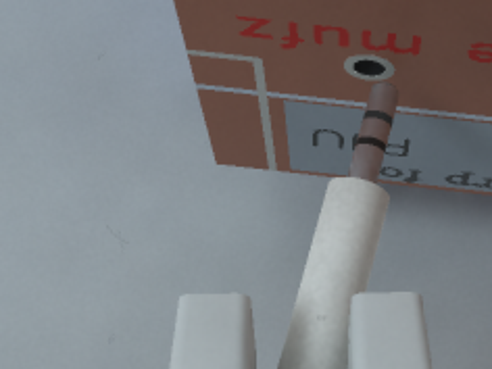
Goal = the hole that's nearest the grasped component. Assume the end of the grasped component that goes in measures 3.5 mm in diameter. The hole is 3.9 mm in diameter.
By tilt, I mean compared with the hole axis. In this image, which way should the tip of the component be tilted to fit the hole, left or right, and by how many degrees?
Left, 7 degrees
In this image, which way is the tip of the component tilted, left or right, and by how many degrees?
Right, 7 degrees
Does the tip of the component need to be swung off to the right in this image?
No.
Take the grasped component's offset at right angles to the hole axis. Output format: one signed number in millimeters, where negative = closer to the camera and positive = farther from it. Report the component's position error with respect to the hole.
1
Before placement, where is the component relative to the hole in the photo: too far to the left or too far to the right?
It's too far to the right.
